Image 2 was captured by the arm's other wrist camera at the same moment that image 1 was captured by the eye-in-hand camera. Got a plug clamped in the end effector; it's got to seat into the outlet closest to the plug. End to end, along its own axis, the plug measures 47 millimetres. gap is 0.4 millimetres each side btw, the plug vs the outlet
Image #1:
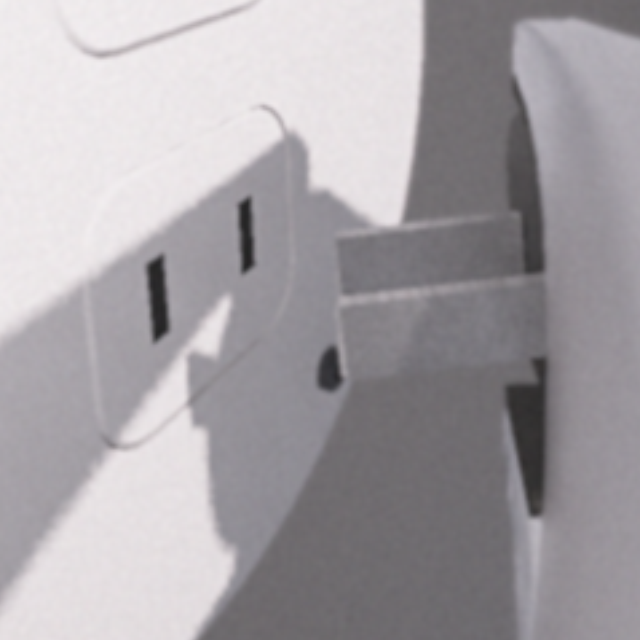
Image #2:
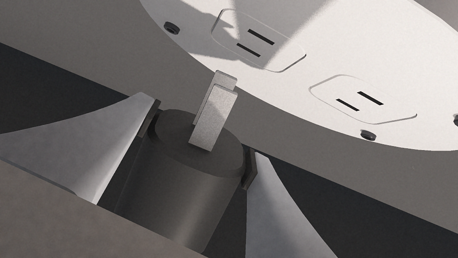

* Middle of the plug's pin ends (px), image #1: (336, 301)
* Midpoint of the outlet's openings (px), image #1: (205, 265)
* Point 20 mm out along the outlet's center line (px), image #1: (420, 312)
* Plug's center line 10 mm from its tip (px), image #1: (455, 286)
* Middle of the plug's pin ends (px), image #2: (226, 81)
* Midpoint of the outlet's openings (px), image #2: (254, 43)
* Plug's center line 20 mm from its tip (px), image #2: (197, 145)
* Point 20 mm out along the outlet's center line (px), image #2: (220, 112)
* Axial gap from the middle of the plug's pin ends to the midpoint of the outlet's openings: 0.0116 m
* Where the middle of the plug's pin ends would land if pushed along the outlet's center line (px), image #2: (246, 42)
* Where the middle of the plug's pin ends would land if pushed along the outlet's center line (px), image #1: (220, 274)
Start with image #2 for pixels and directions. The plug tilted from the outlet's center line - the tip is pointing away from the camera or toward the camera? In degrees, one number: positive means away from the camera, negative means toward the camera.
-30
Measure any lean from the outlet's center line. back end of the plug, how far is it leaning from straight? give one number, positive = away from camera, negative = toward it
+30°
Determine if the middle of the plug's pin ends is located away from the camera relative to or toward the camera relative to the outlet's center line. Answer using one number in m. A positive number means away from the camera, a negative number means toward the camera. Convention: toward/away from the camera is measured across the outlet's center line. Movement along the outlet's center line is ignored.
0.0018
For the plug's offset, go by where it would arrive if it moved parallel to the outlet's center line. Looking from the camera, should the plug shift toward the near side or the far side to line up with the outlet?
Near side
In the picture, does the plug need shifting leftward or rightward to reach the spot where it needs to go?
It needs shifting rightward.
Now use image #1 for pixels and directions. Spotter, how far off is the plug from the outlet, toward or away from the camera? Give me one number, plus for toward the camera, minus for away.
-2.7 mm
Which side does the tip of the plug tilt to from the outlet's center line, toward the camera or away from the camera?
Toward
